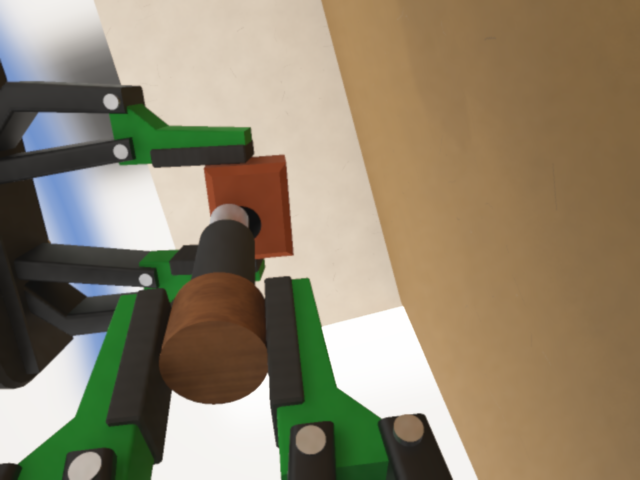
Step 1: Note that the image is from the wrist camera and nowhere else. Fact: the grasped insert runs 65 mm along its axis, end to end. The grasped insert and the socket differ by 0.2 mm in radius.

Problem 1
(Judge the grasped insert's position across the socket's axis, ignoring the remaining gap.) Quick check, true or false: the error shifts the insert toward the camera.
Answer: True
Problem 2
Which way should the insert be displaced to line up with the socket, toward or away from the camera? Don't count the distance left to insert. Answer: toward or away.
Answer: away
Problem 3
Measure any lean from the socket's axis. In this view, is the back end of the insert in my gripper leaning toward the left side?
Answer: No
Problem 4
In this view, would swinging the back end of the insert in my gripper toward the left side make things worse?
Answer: No
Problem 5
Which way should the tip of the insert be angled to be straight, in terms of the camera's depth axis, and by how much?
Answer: Away from the camera, 8°
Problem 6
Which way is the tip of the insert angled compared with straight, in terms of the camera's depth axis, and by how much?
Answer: Toward the camera, 8°
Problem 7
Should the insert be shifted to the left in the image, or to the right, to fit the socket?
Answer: It should be shifted to the right.
